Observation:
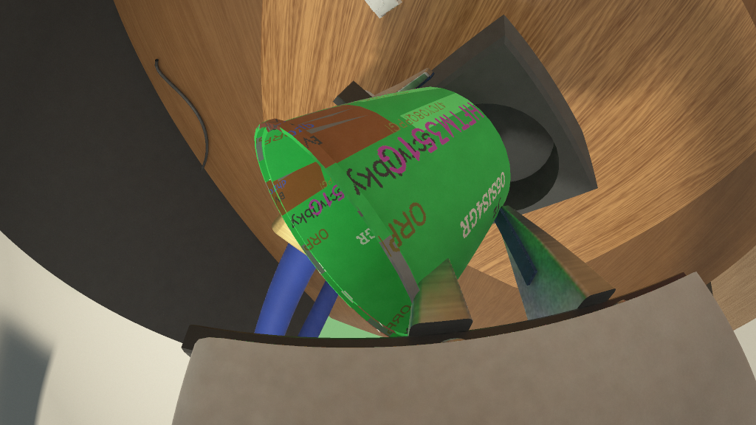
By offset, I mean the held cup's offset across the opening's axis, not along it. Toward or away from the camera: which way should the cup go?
Away from the camera
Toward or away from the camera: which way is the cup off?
Toward the camera
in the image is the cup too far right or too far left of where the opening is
too far left
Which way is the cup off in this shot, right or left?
It's off to the left.
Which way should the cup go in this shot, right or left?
It should go right.
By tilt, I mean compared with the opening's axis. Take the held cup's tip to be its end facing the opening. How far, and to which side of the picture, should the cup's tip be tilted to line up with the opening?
24.4° to the left
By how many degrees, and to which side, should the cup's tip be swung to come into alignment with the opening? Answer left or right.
24.4 degrees, left
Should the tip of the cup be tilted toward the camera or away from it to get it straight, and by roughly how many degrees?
Toward the camera, 3.8°
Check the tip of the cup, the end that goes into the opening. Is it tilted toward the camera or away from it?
Away from it
